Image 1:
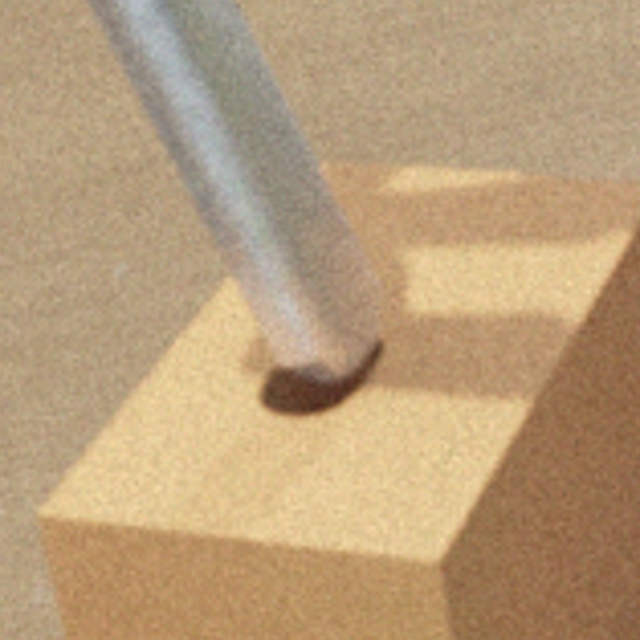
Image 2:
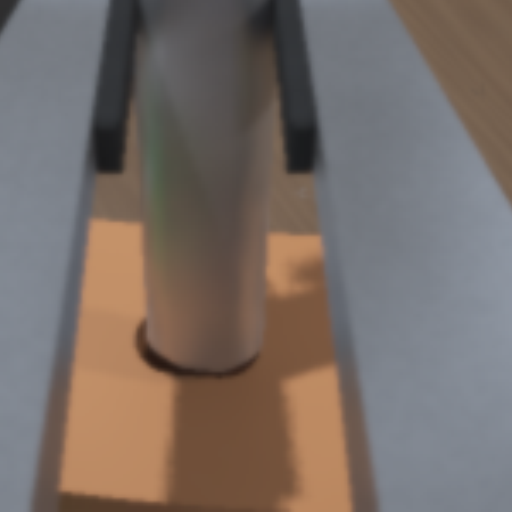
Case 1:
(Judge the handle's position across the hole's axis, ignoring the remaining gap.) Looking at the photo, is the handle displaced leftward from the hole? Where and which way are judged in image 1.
No

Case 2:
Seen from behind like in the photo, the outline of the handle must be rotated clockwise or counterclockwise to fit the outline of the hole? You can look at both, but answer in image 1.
counterclockwise

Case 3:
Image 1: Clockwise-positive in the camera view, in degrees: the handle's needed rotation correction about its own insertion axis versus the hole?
-4°

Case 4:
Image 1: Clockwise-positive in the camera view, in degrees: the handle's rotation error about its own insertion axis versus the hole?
4°

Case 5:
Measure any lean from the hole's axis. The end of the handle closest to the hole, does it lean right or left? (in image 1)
It leans right.

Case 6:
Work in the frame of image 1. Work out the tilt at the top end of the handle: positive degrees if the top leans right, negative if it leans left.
-16°

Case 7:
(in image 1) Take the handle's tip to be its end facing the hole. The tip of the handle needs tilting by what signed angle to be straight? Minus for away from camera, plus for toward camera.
-7°

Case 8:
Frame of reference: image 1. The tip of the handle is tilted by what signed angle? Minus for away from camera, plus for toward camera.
+7°
